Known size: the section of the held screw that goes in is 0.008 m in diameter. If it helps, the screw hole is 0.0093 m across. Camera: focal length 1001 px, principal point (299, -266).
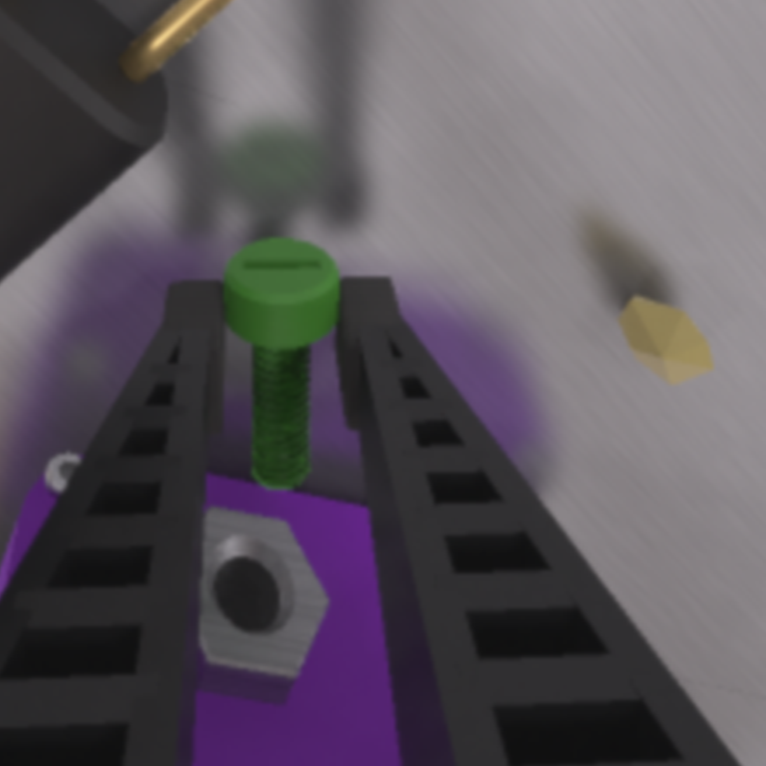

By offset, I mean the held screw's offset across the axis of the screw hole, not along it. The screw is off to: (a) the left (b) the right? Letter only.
a
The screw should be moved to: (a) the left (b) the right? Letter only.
b
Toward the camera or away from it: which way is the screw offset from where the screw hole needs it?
Away
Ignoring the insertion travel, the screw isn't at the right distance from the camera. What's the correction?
Bring it closer to the camera.
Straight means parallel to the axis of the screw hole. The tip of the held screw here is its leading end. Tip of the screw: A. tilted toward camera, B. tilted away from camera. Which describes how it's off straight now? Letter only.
A
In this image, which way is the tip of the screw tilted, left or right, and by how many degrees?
Right, 21.2 degrees
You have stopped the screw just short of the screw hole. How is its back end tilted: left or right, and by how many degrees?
Left, 21.2°
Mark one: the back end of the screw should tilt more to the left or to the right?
right
